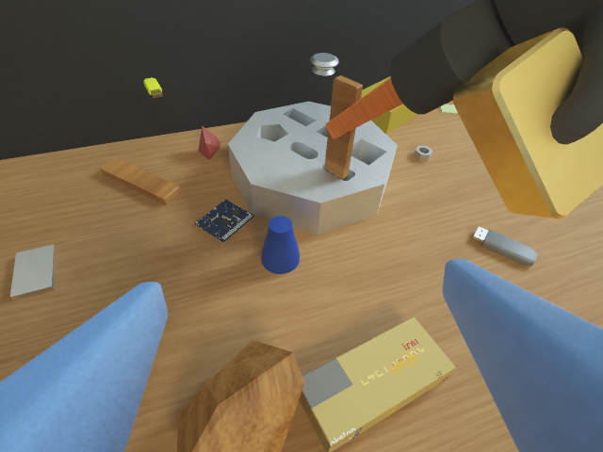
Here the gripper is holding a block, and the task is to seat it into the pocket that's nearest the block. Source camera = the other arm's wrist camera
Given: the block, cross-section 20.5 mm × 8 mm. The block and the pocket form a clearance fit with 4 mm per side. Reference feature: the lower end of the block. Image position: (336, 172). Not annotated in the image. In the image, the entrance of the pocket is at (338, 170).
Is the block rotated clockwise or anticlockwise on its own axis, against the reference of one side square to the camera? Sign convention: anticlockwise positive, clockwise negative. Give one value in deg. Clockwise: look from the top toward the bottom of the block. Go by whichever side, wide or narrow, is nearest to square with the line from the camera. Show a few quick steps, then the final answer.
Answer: Across its bottom, its midline runs from (327, 167) to (344, 177)
Square to the camera, that would run from (324, 170) to (347, 173)
So it's rolled about 34° clockwise
Final answer: -34
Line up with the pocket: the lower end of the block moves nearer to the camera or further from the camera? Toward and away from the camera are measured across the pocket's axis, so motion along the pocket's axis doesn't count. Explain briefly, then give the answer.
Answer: Bottom at (336, 172), pocket at (338, 170)
Gap along the axis ≈ 0.2 mm
Pushed straight in, it lands at (336, 172)
Its miss has a component of 2.3 px nearer to the camera
Scale that way ≈ 0.72 px/mm
Offset = 2.3 / 0.72 = 3.2 mm
Final answer: further
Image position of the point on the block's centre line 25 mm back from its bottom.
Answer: (339, 148)
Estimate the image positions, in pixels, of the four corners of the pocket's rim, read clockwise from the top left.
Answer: (320, 167), (331, 159), (357, 173), (346, 182)
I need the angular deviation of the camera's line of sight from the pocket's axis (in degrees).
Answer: 52°
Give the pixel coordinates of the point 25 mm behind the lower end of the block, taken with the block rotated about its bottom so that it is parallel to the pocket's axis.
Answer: (339, 148)
